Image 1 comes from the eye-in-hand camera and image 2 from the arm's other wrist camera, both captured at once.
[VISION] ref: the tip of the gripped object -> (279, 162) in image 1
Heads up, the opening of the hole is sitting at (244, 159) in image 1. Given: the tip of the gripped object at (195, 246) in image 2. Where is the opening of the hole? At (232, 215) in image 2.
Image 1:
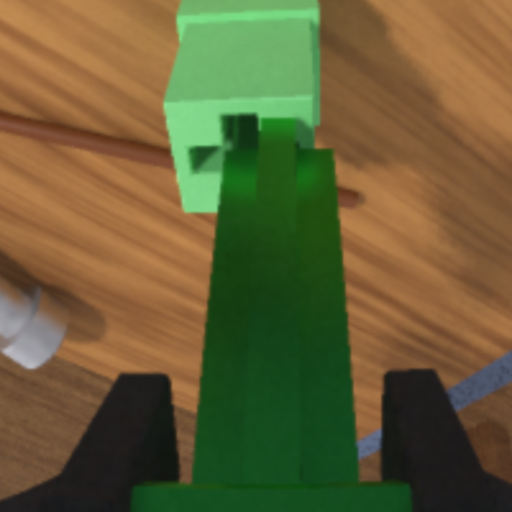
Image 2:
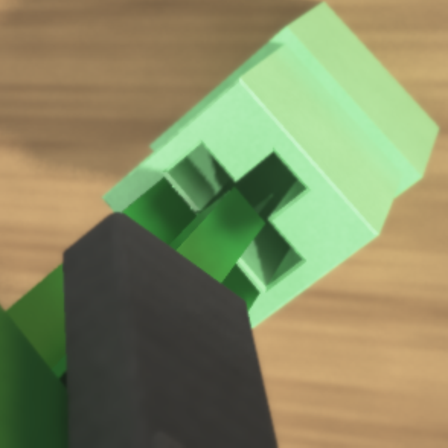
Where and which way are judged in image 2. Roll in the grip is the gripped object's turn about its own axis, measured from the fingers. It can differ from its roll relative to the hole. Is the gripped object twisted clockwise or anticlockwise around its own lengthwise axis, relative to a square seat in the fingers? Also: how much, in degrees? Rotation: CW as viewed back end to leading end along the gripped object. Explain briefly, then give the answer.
Across its leading end, its midline runs from (148, 189) to (243, 305)
Square in the fingers, that would run from (148, 189) to (243, 305)
So it's rolled about 0°
So: 0 deg
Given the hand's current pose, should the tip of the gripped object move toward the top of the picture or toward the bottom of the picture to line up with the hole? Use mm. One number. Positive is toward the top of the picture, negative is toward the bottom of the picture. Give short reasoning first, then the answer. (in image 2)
Leading end at (195, 246), hole at (232, 215)
Gap along the axis ≈ 1.1 mm
Pushed straight in, it lands at (197, 244)
Its miss has a component of 33.0 px toward the bottom of the picture
Scale that way ≈ 6.93 px/mm
Offset = 33.0 / 6.93 = 4.8 mm
So: 4.8
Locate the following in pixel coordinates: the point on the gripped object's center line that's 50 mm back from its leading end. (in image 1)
(276, 391)
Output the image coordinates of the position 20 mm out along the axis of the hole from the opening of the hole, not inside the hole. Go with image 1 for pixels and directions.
(238, 233)
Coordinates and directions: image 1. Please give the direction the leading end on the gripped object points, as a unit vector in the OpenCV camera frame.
[-0.02, -0.67, 0.74]
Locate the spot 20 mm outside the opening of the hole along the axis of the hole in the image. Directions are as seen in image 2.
(194, 261)
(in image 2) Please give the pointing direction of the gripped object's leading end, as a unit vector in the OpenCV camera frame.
[0.40, -0.16, 0.90]
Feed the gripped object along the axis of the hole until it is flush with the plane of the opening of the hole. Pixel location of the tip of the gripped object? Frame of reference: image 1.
(279, 158)
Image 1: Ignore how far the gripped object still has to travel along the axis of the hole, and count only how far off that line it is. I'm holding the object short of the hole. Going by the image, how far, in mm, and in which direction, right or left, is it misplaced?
6.8 mm, right
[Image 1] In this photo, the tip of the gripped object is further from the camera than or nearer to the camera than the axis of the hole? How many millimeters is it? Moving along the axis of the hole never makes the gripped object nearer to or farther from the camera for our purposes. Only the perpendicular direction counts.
nearer, 0.7 mm
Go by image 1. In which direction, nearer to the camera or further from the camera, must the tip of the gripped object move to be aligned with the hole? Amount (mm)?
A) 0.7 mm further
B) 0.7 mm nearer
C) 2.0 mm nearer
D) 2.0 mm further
A
